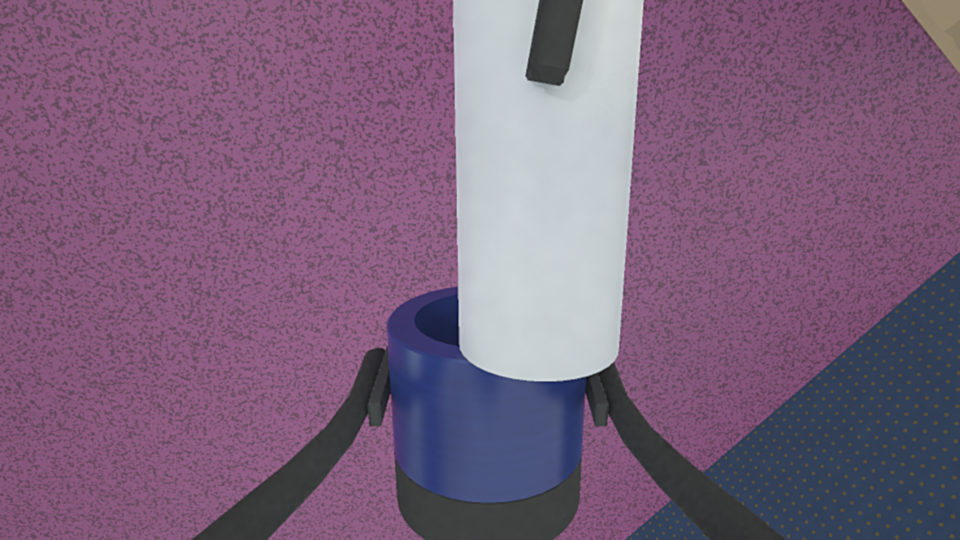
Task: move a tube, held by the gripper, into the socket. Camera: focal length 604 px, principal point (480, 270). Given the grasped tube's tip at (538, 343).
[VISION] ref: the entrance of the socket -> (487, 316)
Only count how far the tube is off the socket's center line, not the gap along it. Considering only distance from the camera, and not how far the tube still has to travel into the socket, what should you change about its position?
Move it farther from the camera
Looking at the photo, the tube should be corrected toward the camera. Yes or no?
No
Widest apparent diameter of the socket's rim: 147 px
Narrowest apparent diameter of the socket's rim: 57 px
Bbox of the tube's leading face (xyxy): [460, 313, 618, 380]
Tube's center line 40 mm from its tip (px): (544, 103)
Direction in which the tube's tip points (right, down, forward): [0.01, 0.95, 0.31]
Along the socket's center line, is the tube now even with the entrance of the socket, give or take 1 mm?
Yes
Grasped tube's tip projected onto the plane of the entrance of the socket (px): (538, 343)
